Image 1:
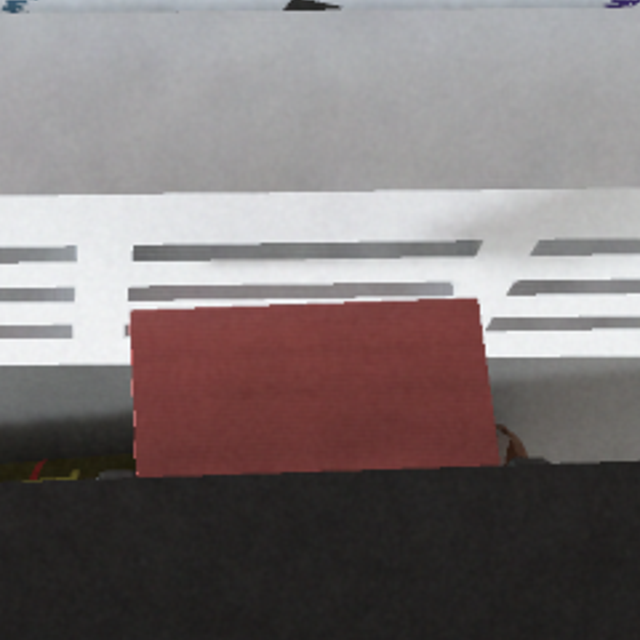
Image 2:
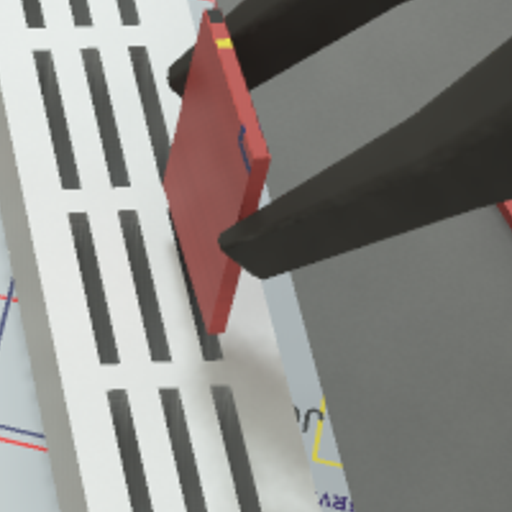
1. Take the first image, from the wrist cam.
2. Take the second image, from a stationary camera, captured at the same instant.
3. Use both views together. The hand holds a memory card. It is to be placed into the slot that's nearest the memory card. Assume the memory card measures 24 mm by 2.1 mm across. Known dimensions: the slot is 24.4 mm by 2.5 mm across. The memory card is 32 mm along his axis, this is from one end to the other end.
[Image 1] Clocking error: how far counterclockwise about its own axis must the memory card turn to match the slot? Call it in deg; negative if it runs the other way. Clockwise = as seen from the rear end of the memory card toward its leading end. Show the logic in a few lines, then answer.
Across its leading end, its midline runs from [129, 315] to [475, 302]
Matched to the slot, that would run from [129, 311] to [473, 306]
So it's rolled about 3° counterclockwise
So: -3
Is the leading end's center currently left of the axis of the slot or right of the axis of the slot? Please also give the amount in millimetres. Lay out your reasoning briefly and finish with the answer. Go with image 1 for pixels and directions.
Leading end at [302, 308], slot at [306, 251]
Gap along the axis ≈ 4.1 mm
Pushed straight in, it lands at [297, 256]
Its miss has a component of 9.2 px left
Scale that way ≈ 14.41 px/mm
Offset = 9.2 / 14.41 = 0.6 mm
So: 0.6 mm left
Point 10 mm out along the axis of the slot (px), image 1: [317, 382]
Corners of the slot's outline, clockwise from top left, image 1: [133, 245], [484, 240], [475, 256], [131, 261]
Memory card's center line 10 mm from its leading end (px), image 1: [313, 442]
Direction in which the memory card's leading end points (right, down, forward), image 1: [-0.03, -0.93, 0.37]
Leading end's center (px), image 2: [192, 258]
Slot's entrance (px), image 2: [194, 282]
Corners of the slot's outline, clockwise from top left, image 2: [166, 208], [186, 208], [224, 359], [203, 360]
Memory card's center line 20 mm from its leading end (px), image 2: [219, 150]
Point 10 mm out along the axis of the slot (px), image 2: [206, 230]
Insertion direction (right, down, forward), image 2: [-0.01, 0.70, 0.72]
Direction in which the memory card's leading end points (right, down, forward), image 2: [-0.02, 0.70, 0.72]
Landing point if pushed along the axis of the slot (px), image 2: [187, 280]
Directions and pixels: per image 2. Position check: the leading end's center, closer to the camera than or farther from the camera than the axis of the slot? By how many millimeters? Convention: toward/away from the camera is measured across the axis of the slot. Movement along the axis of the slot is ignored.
0.2 mm farther
